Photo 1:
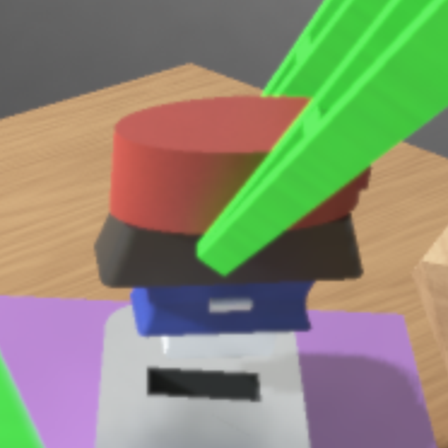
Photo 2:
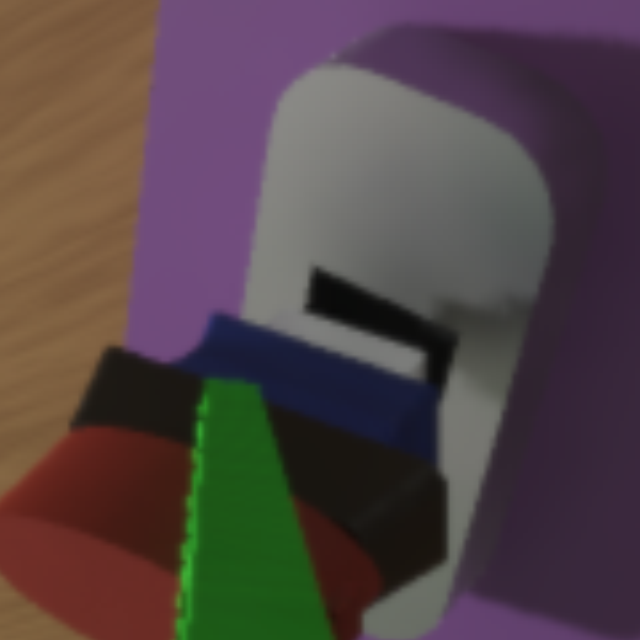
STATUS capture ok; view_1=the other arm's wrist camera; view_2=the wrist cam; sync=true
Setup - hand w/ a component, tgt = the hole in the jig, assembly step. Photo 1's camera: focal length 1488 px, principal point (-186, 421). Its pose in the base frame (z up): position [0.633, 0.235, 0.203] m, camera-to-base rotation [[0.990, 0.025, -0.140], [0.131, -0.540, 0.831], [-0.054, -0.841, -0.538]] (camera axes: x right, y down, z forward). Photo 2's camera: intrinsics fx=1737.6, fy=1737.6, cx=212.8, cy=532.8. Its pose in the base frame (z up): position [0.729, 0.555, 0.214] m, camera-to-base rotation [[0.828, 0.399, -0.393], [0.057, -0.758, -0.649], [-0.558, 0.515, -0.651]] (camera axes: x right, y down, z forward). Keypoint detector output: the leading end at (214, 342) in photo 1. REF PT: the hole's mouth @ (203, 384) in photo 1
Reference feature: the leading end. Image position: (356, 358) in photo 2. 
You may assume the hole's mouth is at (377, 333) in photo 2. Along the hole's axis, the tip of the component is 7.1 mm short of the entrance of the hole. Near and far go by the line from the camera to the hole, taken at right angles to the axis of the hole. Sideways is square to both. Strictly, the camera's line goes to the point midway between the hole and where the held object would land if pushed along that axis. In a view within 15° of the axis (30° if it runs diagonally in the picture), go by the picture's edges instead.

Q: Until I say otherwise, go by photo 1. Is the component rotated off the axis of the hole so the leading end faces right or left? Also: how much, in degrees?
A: Left, 1 degree
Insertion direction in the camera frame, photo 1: [0.05, 0.84, 0.54]
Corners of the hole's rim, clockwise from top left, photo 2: (312, 264), (460, 334), (442, 403), (299, 333)
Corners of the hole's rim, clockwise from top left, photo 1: (147, 366), (258, 373), (261, 402), (146, 395)

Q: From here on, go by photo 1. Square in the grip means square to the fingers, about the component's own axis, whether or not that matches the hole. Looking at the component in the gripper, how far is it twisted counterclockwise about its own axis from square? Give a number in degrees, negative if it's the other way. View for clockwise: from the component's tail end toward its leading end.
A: 10
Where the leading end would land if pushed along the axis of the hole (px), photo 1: (211, 380)
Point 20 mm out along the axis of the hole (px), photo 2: (277, 421)

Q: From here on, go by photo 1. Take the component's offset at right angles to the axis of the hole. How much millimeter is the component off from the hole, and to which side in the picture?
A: 1 mm to the right

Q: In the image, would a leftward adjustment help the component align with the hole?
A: Yes

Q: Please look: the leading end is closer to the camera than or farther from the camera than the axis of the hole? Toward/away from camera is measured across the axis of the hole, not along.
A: Farther

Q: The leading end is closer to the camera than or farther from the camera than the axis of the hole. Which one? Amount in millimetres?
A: Farther, 1 mm
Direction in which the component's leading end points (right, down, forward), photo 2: [0.56, -0.62, 0.55]

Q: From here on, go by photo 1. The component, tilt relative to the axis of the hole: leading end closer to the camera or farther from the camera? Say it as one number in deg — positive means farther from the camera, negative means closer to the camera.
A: 8

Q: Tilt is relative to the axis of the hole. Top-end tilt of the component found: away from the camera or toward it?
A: The top end is tilted 8° toward the camera.
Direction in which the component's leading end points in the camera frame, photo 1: [0.07, 0.75, 0.65]

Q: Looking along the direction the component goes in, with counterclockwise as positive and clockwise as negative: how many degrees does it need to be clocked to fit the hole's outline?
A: -9°
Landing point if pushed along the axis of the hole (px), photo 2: (390, 328)
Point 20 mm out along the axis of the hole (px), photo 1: (213, 275)
